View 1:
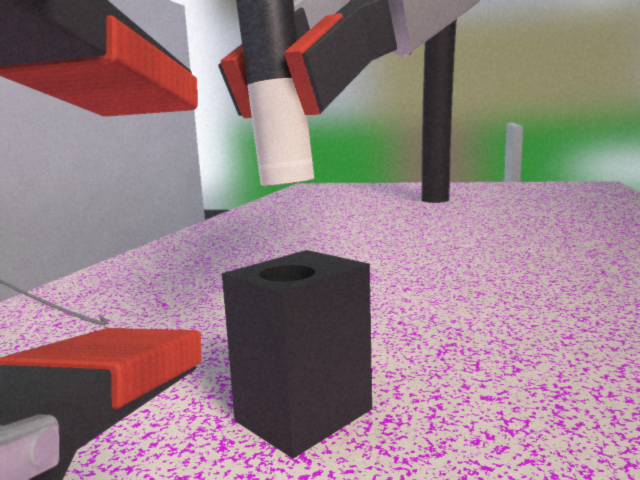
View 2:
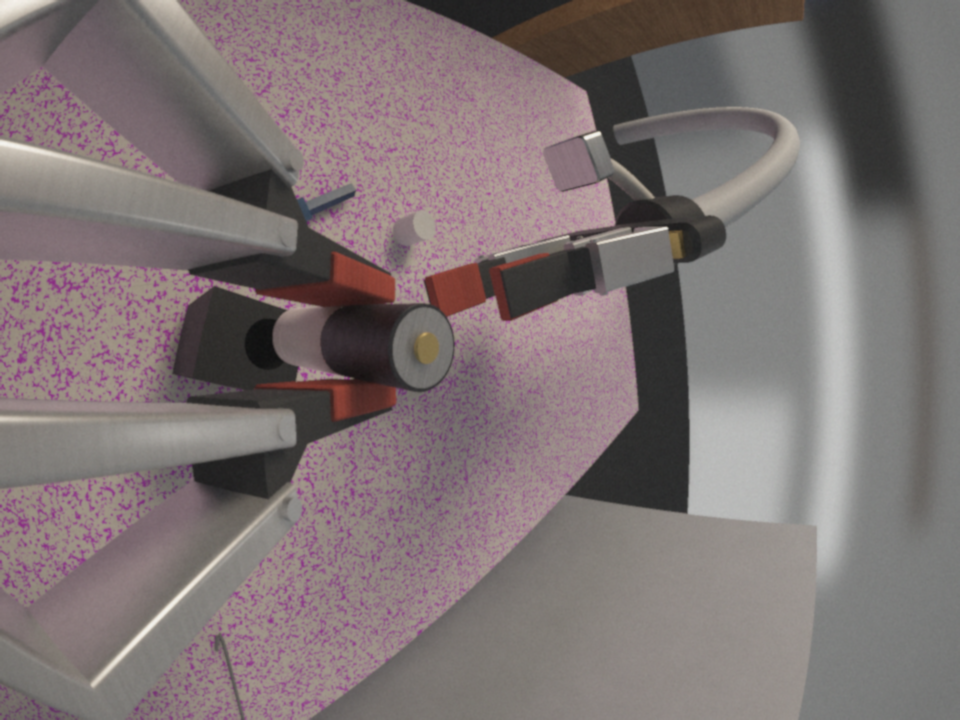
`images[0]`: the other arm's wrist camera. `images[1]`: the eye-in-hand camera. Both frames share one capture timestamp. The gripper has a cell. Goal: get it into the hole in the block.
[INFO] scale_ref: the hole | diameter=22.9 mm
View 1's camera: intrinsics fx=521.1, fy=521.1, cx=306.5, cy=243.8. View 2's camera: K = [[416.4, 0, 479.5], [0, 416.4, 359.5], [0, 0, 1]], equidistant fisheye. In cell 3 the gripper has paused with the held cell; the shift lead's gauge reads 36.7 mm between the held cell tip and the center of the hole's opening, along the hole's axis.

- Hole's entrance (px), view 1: (287, 272)
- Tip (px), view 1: (287, 182)
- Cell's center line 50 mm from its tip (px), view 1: (270, 48)
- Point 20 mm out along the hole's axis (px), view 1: (284, 224)
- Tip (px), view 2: (298, 336)
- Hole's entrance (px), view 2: (268, 344)
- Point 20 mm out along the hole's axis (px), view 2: (285, 342)
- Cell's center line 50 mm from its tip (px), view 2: (375, 343)
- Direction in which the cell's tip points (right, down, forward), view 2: [-0.76, -0.08, 0.64]
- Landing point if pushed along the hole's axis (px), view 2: (264, 341)
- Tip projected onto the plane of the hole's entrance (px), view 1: (292, 272)
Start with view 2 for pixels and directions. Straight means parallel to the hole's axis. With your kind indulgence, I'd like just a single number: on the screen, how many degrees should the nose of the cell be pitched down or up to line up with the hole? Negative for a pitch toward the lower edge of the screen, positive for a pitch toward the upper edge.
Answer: -5°
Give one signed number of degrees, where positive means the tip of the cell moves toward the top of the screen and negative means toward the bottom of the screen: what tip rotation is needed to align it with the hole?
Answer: -5
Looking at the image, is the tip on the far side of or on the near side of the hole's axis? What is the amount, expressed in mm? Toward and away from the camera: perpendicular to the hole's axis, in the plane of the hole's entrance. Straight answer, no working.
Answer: Near side, 1.6 mm
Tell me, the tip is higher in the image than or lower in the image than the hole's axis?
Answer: Higher
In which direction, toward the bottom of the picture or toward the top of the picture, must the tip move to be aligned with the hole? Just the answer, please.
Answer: Down
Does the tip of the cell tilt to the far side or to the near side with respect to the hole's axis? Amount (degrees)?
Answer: Far side, 1°
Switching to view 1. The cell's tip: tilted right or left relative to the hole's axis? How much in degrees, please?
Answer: Right, 4°
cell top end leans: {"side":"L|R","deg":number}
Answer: {"side":"L","deg":4}
